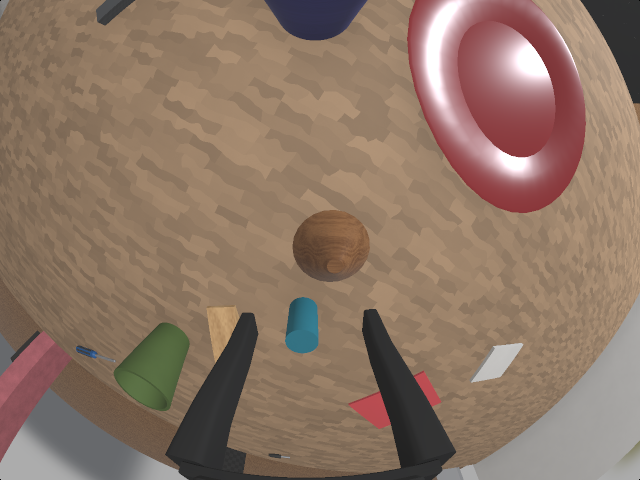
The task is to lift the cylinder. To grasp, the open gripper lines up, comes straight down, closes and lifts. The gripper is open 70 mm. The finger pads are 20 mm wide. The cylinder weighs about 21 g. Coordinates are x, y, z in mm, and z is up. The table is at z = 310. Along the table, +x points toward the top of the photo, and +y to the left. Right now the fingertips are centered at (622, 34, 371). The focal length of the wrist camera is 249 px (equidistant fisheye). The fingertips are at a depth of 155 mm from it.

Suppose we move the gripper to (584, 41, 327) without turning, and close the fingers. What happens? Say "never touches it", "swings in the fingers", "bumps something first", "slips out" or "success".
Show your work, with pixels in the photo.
Open fingertips: (264, 325) and (343, 323)
Their height above the table: 17 mm
Way in: clear.
The fingers overlap it by 28 mm from their tips.
Width at the pads: 25 mm
Once gripped, the pads press on it head-on.
Weight: about 21 g
Center of mass: (302, 324), 6 mm horizontally from the middle of where it's gripped
The pads can hold that.
Answer: success
